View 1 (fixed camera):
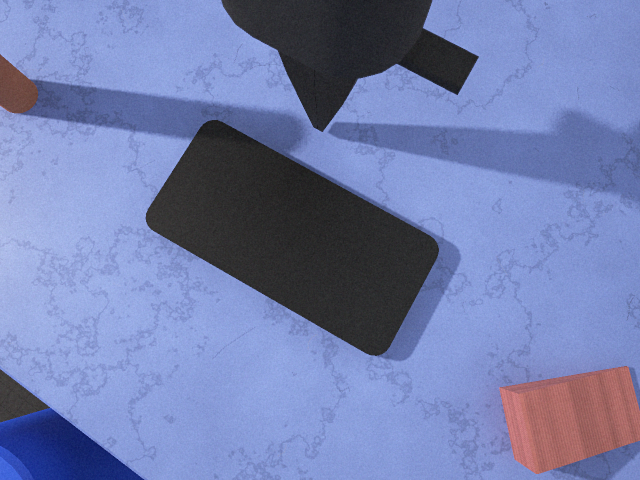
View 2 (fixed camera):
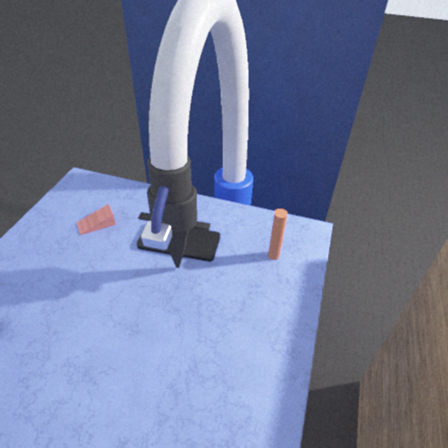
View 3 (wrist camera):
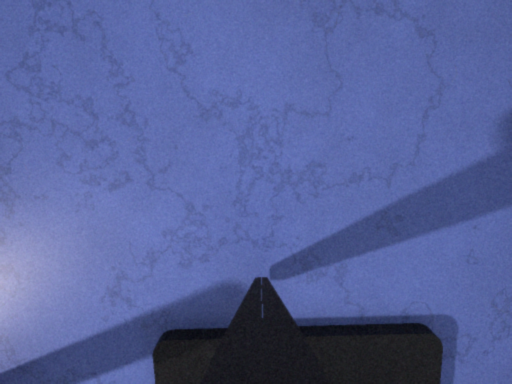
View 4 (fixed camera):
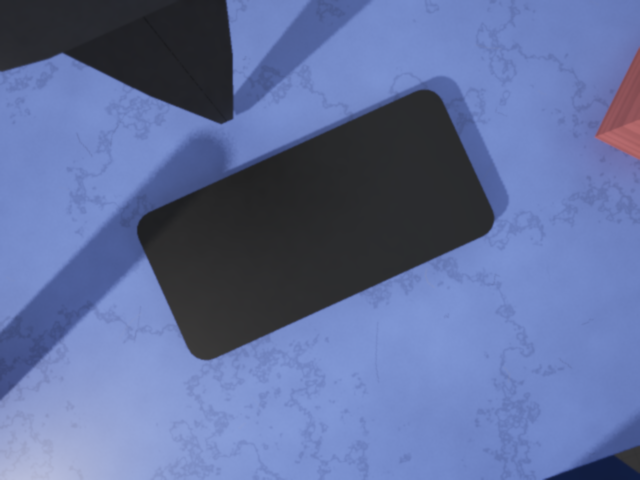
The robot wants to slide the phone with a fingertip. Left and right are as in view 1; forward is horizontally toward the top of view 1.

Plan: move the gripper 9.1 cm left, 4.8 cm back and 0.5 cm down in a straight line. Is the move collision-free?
No.
